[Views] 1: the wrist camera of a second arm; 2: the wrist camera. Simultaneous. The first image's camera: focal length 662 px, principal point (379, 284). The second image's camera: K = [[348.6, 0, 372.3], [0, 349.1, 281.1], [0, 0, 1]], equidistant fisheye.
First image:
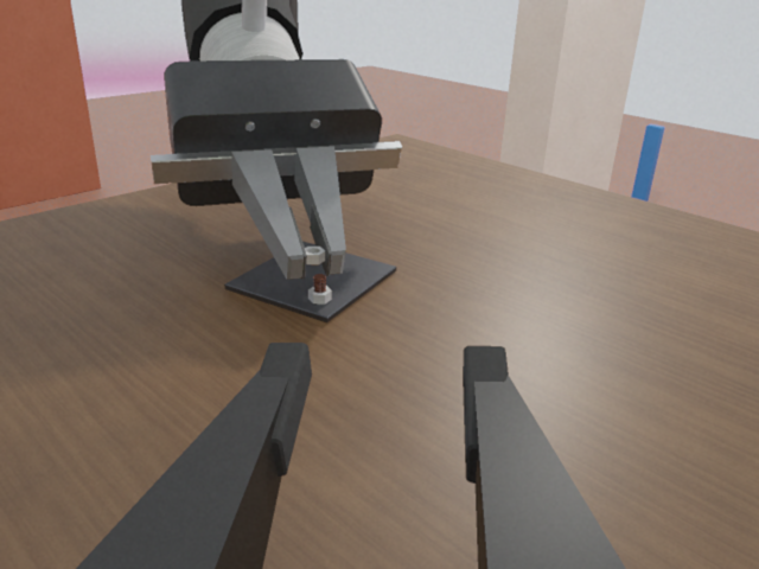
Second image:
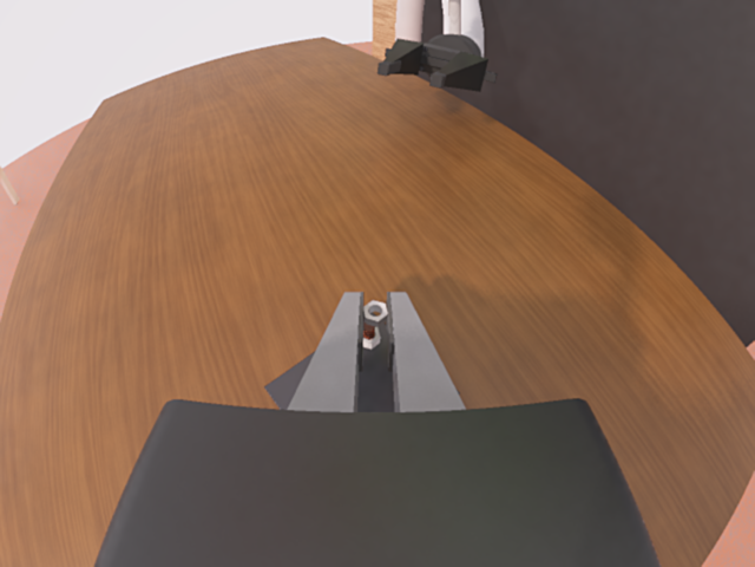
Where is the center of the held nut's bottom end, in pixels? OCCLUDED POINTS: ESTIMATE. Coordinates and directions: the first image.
(313, 260)
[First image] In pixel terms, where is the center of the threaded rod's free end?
(319, 276)
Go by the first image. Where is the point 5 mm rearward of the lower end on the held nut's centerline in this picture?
(313, 250)
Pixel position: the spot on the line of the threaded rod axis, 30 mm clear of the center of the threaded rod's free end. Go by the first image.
(319, 217)
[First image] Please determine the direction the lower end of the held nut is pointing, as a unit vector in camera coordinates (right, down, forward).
[-0.03, 0.89, 0.45]
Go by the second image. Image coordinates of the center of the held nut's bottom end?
(375, 317)
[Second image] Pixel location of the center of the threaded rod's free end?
(369, 325)
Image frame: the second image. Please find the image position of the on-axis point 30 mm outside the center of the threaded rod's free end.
(368, 284)
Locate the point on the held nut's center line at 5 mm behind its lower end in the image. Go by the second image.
(375, 310)
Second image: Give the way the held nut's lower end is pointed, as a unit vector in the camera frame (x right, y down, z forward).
[0.00, 0.64, 0.77]
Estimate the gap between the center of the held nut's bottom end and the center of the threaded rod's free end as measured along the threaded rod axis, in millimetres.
8.3
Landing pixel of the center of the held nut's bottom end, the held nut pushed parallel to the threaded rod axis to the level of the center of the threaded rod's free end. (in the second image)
(375, 327)
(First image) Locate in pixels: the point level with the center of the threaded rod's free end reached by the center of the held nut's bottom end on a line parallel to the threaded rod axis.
(313, 276)
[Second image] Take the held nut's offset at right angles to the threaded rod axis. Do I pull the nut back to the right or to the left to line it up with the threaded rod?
left
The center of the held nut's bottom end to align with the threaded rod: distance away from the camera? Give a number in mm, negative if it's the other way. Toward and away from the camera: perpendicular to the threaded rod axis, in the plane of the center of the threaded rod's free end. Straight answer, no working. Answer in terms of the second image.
0.7
